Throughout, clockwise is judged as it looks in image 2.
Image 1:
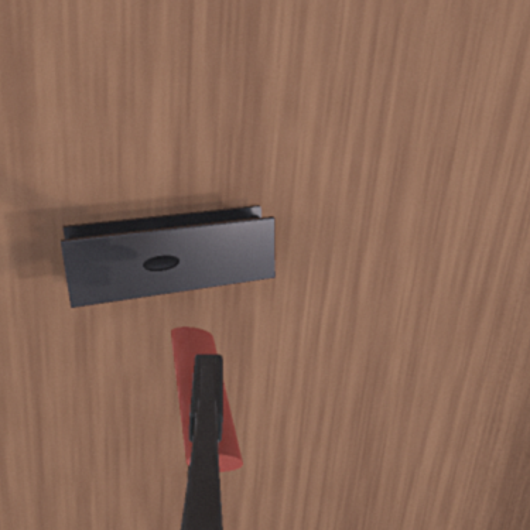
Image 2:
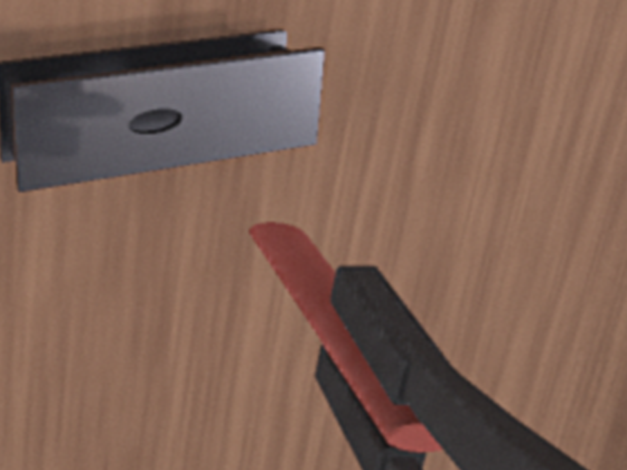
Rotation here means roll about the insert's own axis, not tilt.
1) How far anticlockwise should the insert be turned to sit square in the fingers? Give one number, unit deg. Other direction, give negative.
15

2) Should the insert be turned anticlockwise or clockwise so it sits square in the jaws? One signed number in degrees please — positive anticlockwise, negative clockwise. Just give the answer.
15
